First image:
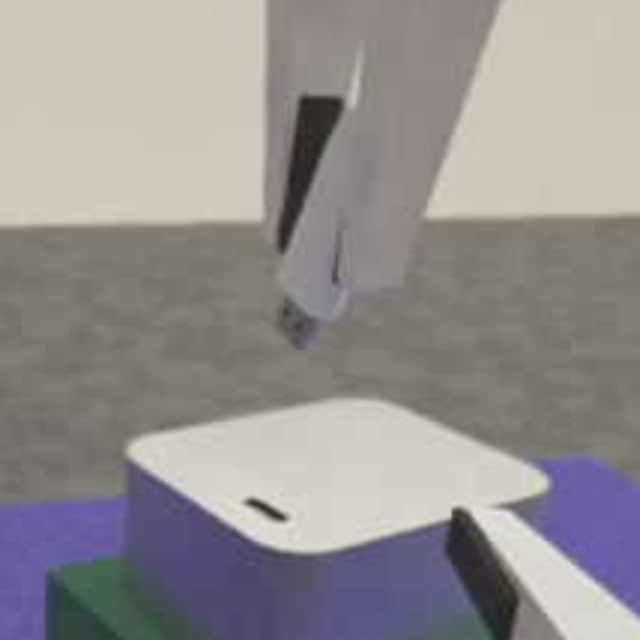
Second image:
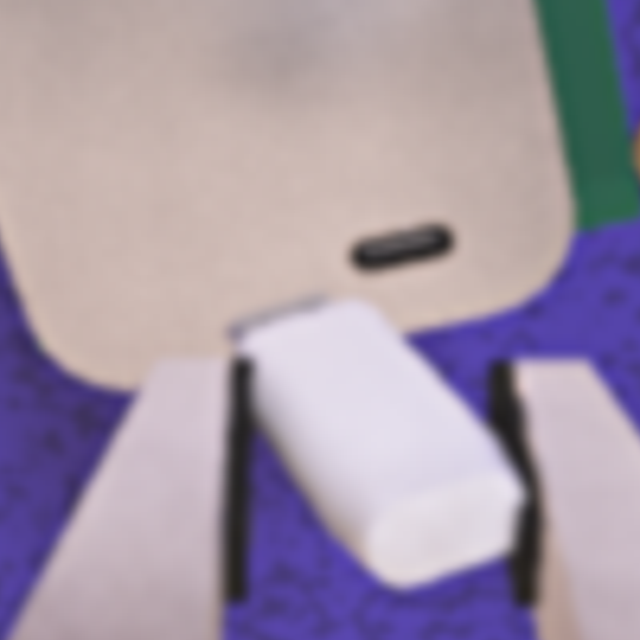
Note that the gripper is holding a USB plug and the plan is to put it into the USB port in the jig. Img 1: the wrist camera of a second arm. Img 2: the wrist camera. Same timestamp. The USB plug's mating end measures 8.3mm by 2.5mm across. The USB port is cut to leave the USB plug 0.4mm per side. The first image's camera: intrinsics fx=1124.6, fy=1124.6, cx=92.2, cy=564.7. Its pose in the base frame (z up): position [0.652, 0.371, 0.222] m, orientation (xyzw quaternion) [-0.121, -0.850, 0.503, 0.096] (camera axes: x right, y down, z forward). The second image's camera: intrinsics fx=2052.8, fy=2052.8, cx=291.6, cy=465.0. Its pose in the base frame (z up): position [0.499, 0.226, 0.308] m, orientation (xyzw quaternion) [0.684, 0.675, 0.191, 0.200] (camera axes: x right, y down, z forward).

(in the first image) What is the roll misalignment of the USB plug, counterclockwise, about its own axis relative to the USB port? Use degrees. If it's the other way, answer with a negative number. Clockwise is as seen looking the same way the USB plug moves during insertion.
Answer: -3.6

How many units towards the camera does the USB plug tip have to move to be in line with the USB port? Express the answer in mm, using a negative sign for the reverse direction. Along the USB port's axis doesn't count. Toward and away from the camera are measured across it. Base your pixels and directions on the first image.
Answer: 12

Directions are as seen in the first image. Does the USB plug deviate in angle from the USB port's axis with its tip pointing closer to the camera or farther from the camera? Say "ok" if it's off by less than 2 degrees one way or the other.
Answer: Farther

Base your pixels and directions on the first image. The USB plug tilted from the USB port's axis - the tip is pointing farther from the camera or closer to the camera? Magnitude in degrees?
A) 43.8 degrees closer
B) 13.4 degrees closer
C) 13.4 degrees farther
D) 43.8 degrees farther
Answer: C

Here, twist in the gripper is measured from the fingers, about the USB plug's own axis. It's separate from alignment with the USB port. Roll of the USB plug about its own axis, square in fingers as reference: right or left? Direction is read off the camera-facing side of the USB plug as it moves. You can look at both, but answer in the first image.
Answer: Right

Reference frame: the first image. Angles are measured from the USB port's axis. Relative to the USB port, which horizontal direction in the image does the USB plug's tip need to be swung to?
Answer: Right

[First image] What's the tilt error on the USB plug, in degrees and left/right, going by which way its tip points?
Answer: 12.9° left
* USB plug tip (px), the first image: [291, 337]
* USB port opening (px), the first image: [265, 510]
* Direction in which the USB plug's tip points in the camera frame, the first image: [-0.22, 0.70, 0.68]
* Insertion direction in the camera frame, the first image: [-0.04, 0.88, 0.48]
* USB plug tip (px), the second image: [279, 318]
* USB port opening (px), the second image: [401, 248]
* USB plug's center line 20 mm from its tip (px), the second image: [368, 429]
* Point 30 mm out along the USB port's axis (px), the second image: [416, 431]
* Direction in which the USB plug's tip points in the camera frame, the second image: [-0.30, -0.43, 0.85]
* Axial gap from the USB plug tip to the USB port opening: 24 mm
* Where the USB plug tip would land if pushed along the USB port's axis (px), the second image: [283, 185]
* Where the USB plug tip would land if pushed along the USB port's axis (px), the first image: [272, 480]
